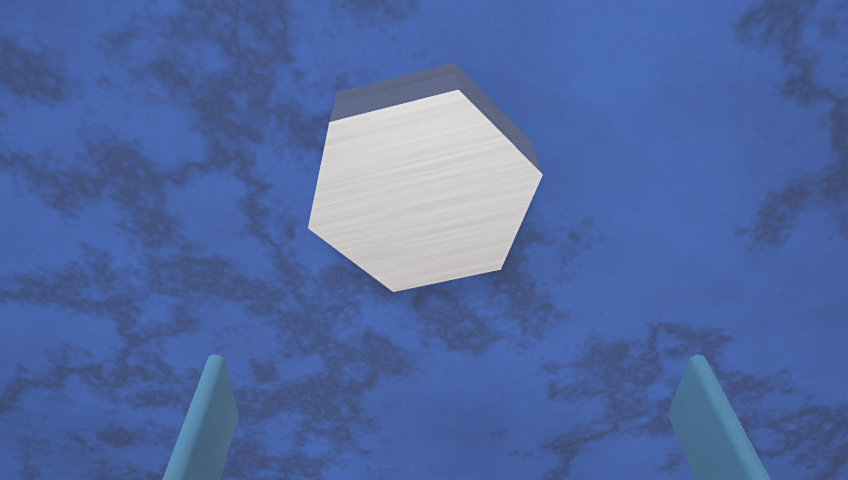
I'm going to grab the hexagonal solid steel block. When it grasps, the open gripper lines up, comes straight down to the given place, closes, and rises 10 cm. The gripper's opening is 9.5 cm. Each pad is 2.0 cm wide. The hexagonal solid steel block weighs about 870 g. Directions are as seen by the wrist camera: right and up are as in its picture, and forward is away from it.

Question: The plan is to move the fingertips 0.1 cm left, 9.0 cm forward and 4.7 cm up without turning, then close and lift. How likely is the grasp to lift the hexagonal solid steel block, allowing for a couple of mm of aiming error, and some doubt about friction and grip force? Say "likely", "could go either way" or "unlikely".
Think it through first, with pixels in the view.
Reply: Open fingertips: (307, 195) and (569, 196)
Their height above the table: 1.4 cm
Way in: clear.
The fingers overlap it by 1.1 cm from their tips.
Width at the pads: 7.6 cm
Once gripped, the pads press on it about 10° from head-on.
Weight: about 870 g
Center of mass: (421, 183), 0.4 cm horizontally from the middle of where it's gripped
The pads can hold that.
Answer: likely
